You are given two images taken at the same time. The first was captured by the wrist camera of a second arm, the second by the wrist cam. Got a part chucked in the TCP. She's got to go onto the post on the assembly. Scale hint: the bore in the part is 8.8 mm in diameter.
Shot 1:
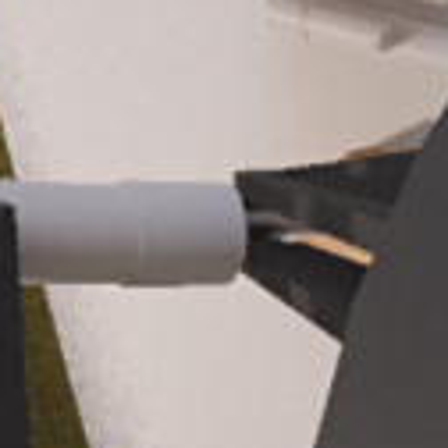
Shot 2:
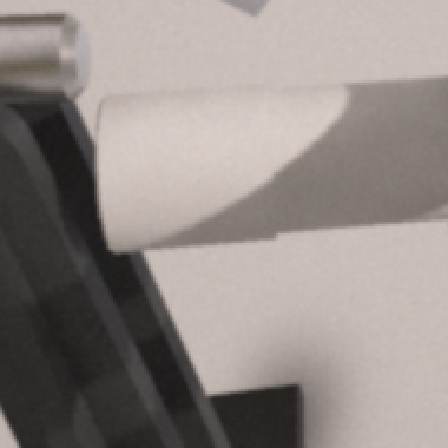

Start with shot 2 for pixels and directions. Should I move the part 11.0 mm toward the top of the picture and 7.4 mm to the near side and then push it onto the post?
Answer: No. Tilt the part's rear end 2° toward the bottom of the picture and 2° to the near side, pivoting on its leading end. Then make that move, and push it straight on.
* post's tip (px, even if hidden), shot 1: (193, 218)
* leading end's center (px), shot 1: (224, 234)
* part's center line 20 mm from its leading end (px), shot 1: (96, 233)
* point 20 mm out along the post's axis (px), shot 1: (72, 223)
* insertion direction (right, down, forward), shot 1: [0.92, 0.01, 0.39]
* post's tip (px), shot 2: (83, 57)
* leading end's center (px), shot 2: (109, 173)
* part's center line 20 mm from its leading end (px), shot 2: (313, 157)
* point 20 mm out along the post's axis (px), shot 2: (304, 49)
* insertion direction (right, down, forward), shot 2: [-1.00, 0.03, -0.04]
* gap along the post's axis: 0.6 mm
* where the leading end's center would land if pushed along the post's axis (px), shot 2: (104, 173)
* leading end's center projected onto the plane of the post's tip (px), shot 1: (228, 234)
